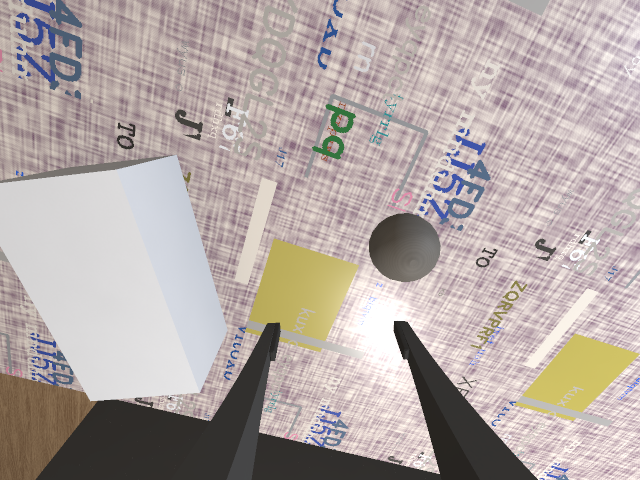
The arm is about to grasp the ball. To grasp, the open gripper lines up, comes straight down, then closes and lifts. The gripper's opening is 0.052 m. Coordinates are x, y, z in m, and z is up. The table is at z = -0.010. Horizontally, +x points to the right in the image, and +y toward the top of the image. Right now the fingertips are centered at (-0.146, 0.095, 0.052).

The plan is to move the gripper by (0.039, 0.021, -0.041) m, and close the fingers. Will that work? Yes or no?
Yes
